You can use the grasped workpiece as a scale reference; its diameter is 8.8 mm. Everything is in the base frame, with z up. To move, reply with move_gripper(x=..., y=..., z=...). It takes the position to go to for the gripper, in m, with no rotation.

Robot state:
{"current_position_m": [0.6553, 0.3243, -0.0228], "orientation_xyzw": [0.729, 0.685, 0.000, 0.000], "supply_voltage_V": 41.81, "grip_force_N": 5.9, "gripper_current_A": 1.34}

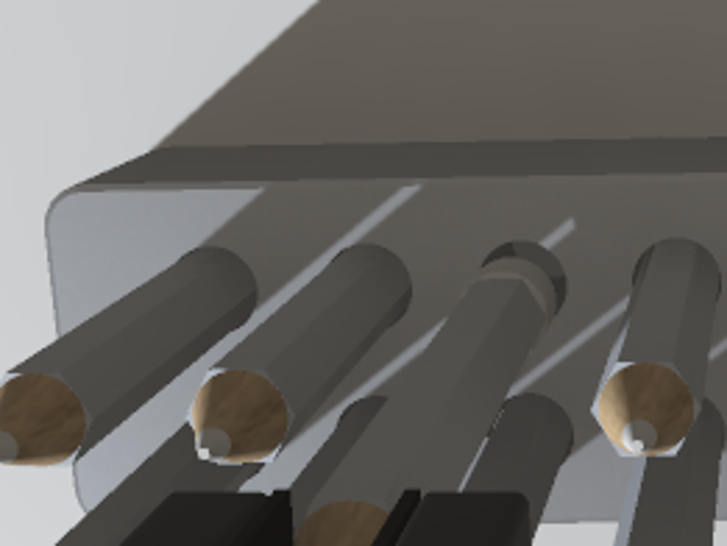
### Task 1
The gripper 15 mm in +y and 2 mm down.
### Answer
move_gripper(x=0.6553, y=0.3393, z=-0.0248)
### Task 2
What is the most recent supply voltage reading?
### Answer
41.81 V
